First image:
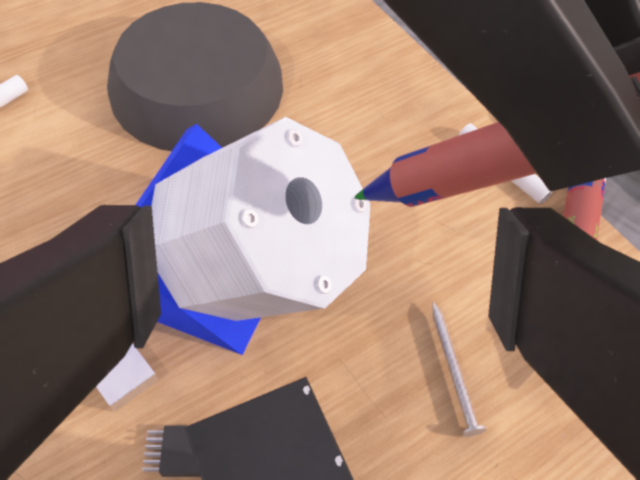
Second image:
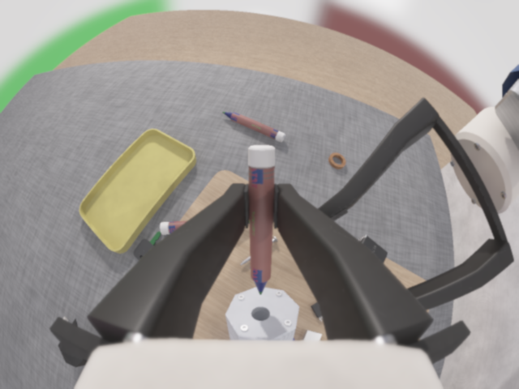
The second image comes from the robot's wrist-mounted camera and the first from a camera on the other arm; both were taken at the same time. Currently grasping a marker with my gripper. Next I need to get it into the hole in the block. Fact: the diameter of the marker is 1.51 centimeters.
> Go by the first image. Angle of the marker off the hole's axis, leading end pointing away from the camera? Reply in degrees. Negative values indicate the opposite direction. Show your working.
Leading end at (355,197)
50 mm back along its center line: (494,154)
If it were straight, that would be at (494,154)
The difference has a component of 0.0 px farther from the camera
At about 2.07 px/mm, that's 0.0 / 2.07 = 0.0 mm
Its rear end leans asin(0.0 / 50) = 0° that way
Answer: 0
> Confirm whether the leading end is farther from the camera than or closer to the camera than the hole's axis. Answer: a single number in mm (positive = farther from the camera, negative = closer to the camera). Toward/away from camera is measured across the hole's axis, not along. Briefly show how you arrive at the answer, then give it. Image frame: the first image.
The first image: leading end at (355,197), hole at (304,200)
The second image: leading end at (260,294), hole at (260,313)
Let g be the gap along the axis, d the offset away from the first image's camera, and s the offset downward in the first image
s ≈ 4.0 mm
In the first image it looks 15.6 mm out along the axis: 0.68 g + 0.73 d - 0.01 s = 15.6
In the second image it looks -0.2 mm across the axis (right is positive): -0.88 d + 0.47 s = -0.2
Solving: g = 20.5 mm, d = 2.4 mm
Answer: 2.4
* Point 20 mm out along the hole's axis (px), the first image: (346,186)
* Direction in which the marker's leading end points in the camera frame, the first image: [-0.66, 0.17, 0.73]
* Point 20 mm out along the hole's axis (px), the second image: (260,298)
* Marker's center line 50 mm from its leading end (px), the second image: (261,244)
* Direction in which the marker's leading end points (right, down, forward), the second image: [0.00, 0.94, 0.34]
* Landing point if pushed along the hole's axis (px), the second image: (260,309)
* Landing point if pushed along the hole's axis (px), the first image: (313,210)
